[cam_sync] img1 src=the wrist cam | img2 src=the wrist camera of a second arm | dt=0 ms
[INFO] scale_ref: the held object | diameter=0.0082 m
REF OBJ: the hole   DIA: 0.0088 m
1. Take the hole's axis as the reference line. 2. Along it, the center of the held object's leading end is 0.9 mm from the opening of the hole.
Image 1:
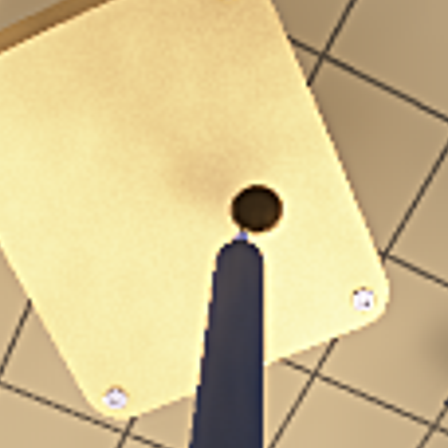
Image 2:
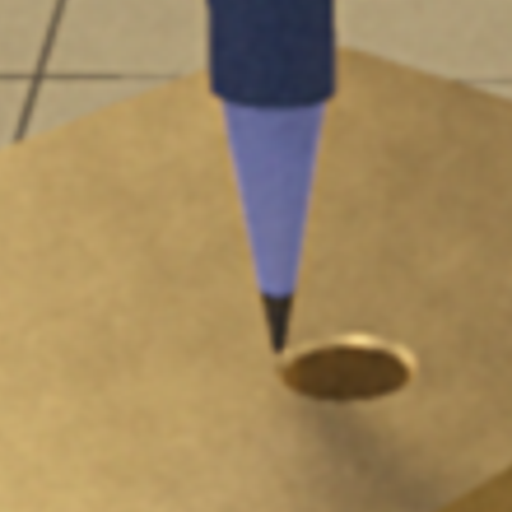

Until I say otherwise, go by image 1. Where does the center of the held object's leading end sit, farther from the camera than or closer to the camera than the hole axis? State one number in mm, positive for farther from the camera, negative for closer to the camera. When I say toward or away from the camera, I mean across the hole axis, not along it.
3.3
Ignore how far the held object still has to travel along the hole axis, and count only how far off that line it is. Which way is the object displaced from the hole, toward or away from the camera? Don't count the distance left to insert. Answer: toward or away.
away
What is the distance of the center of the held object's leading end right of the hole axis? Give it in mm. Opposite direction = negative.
-3.3
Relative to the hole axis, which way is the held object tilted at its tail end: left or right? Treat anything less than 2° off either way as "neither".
left
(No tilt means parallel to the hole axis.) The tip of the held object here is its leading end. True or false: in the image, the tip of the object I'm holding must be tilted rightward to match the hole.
False
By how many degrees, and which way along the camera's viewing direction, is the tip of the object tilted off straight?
4° away from the camera
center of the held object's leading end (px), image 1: [241, 231]
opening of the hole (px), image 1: [257, 210]
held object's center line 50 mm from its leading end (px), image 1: [234, 334]
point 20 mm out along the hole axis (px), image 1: [264, 250]
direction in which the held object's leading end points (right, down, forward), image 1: [0.04, -0.46, 0.89]
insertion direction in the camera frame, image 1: [-0.03, -0.52, 0.86]
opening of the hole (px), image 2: [346, 367]
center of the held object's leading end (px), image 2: [278, 351]
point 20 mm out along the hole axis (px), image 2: [334, 95]
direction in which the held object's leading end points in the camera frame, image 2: [-0.08, 0.88, 0.47]
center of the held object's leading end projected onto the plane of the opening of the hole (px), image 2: [279, 362]
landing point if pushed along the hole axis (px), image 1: [241, 229]
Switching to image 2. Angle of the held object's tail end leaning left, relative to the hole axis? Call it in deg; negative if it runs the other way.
-2
